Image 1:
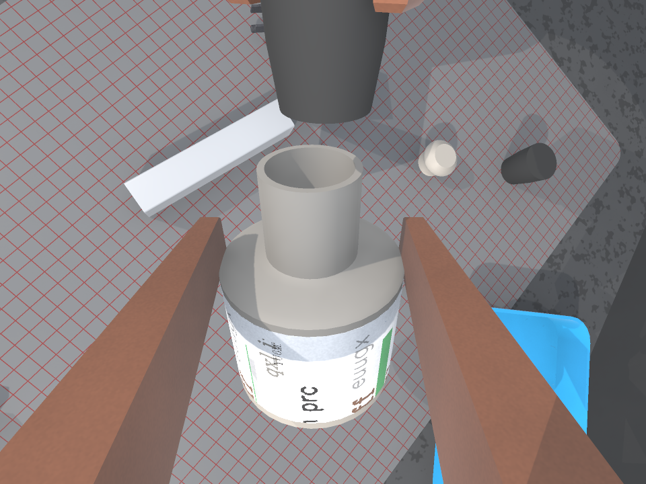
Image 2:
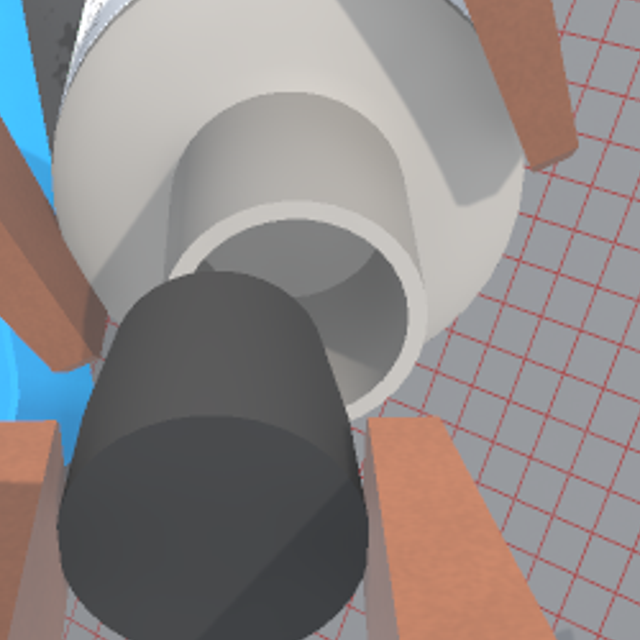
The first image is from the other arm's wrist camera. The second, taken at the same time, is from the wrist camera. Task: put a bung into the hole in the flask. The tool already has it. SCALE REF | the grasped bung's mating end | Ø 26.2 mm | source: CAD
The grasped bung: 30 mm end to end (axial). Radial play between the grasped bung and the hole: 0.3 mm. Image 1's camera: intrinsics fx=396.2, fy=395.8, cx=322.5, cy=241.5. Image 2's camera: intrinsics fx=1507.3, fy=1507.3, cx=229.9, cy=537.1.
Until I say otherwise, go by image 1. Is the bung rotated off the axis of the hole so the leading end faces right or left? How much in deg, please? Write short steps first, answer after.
Leading end at [325, 107]
20 mm back along its center line: [325, 12]
If it were straight, that would be at [325, 12]
The difference has a component of 0.0 px right
At about 4.72 px/mm, that's 0.0 / 4.72 = 0.0 mm
Its rear end leans asin(0.0 / 20) = 0° that way
Answer: 0 degrees
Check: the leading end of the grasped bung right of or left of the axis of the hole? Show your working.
Leading end at [325, 107], hole at [309, 166]
Gap along the axis ≈ 20.6 mm
Pushed straight in, it lands at [325, 182]
Its miss has a component of 15.2 px right
Scale that way ≈ 3.53 px/mm
Offset = 15.2 / 3.53 = 4.3 mm
Answer: Right
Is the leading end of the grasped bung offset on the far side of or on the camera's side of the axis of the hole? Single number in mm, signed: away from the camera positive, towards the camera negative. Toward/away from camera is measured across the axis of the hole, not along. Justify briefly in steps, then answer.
Image 1: leading end at [325, 107], hole at [309, 166]
Image 2: leading end at [217, 365], hole at [293, 323]
Let g be the gap along the axis, d the offset away from image 1's camera, and s the offset to the right in image 1
s ≈ 4.3 mm
In image 1 it looks 13.9 mm out along the axis: 0.9 g + 0.44 d - 0.01 s = 13.9
In image 2 it looks 3.9 mm out along the axis: 0.51 g + 0.79 d + 0.34 s = 3.9
Solving: g = 20.4 mm, d = -10.1 mm
Answer: -10.1
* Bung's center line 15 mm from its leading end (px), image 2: [215, 449]
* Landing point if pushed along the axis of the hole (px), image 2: [220, 268]
